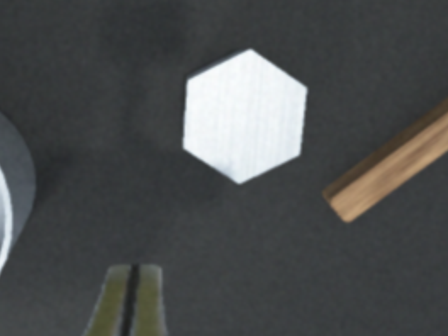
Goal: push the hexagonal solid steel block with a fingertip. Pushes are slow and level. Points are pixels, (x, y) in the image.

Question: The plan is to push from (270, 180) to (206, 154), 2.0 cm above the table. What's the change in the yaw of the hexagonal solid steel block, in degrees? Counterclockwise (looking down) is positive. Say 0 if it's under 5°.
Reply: -27
